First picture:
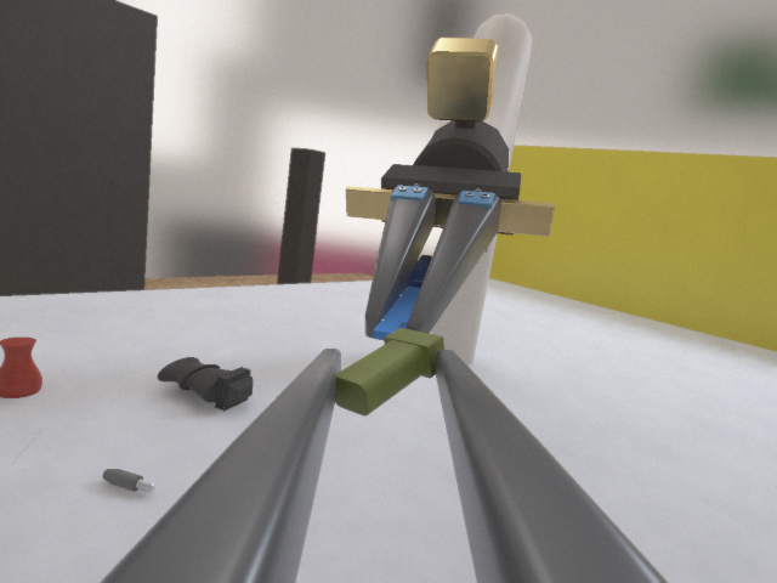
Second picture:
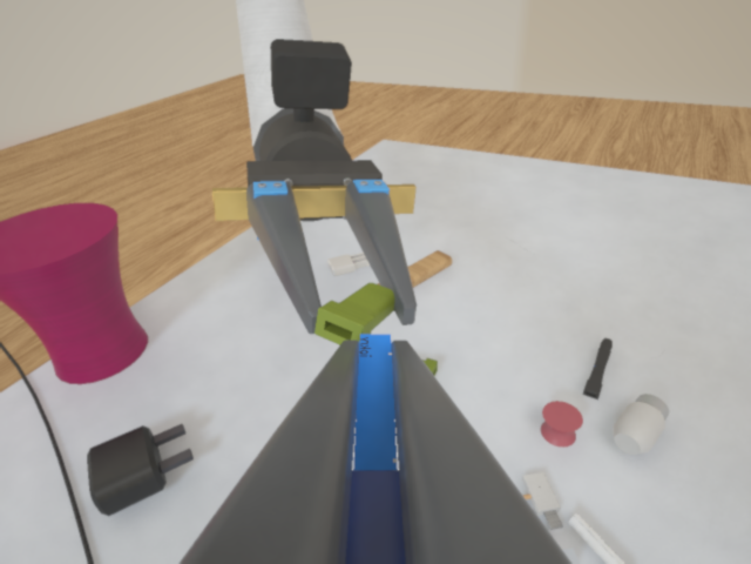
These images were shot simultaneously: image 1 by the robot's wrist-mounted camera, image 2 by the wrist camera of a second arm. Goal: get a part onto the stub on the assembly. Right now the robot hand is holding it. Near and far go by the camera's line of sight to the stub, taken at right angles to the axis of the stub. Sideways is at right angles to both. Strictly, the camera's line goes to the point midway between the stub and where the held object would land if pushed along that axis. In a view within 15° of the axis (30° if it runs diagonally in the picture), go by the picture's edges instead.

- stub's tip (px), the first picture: (387, 336)
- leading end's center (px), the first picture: (422, 346)
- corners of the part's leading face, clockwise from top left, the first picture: (399, 327), (443, 335), (447, 367), (403, 356)
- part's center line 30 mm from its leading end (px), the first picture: (360, 388)
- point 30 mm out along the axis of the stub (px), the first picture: (361, 374)
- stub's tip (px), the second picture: (375, 338)
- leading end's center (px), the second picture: (337, 330)
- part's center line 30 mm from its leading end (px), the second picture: (375, 301)
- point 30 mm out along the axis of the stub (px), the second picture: (375, 294)
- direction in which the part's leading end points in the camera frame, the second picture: [-0.43, 0.30, -0.85]
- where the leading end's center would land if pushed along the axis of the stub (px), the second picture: (337, 337)
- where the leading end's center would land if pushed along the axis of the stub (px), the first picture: (425, 341)
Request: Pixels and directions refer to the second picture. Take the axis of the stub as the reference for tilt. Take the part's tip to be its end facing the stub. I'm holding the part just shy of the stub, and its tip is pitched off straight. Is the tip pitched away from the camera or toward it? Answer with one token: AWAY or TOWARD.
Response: TOWARD
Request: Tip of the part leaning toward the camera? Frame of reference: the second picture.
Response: Yes
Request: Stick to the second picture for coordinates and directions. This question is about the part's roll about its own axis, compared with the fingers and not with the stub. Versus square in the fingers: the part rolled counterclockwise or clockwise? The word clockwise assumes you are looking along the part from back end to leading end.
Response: counterclockwise
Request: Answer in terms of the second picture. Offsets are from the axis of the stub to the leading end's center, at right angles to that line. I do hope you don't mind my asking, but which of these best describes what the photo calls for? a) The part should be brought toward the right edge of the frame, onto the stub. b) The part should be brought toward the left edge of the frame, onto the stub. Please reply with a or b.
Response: a
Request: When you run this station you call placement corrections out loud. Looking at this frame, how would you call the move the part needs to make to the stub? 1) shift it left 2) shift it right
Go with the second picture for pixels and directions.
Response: 2
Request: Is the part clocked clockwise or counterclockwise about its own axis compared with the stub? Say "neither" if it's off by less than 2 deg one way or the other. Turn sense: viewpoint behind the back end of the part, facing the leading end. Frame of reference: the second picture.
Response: counterclockwise
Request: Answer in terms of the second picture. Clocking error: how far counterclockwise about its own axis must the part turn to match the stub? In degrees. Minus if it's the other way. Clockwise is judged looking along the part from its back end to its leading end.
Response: -9.6
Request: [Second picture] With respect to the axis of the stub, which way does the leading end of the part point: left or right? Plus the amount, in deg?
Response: left, 26.1 deg
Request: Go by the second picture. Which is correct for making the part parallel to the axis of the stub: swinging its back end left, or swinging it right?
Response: left
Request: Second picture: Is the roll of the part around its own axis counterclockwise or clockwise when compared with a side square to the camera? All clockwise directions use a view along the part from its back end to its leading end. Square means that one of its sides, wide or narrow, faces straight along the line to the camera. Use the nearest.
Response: clockwise
